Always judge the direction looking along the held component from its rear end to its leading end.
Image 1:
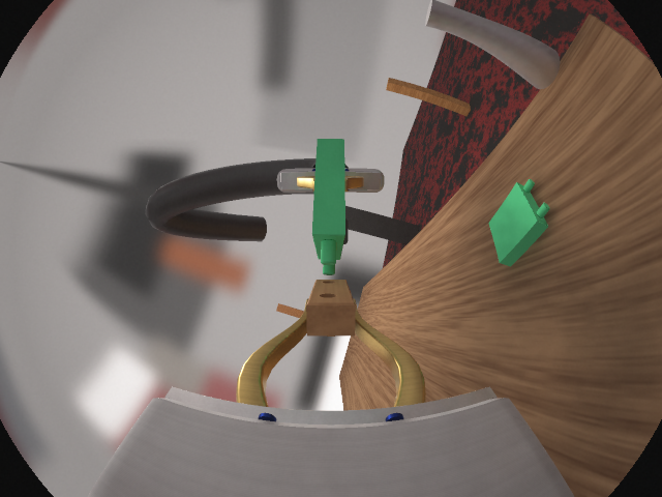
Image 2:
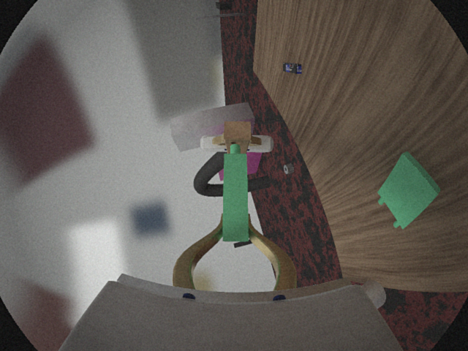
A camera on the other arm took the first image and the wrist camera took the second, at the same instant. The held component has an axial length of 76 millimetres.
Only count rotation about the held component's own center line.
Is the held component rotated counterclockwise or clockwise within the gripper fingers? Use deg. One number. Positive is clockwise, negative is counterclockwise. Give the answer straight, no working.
0
